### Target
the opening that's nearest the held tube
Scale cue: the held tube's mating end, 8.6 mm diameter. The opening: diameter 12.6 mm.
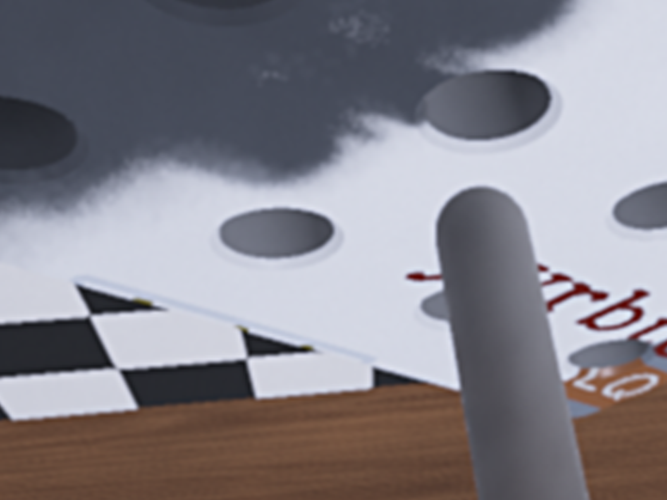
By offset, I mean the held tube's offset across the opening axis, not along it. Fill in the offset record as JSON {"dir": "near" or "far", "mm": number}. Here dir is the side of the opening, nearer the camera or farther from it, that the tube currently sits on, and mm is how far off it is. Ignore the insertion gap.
{"dir": "near", "mm": 3}
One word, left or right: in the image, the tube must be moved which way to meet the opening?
right
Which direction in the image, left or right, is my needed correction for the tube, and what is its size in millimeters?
Right, 2 mm
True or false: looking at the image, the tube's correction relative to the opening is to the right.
True
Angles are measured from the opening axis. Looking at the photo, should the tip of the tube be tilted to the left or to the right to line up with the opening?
To the right.
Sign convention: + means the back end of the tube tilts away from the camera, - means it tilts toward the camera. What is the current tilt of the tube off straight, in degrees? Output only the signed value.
-9.3
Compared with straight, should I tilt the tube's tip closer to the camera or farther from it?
Closer to the camera.
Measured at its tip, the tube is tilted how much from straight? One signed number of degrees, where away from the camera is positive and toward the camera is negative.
+9.3°
